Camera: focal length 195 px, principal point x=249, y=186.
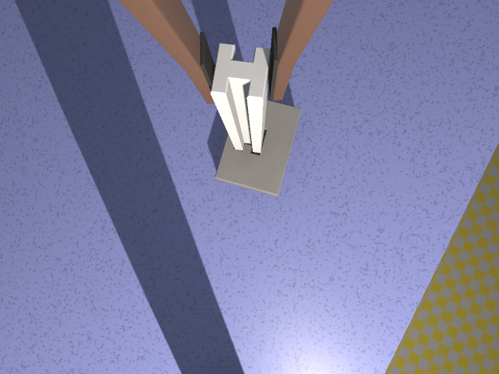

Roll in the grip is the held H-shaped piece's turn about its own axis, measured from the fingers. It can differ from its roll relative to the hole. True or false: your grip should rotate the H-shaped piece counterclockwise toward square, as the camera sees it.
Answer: True
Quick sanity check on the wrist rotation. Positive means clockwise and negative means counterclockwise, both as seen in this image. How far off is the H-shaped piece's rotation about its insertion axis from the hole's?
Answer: -7°
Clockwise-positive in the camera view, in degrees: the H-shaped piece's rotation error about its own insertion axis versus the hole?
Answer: -7°
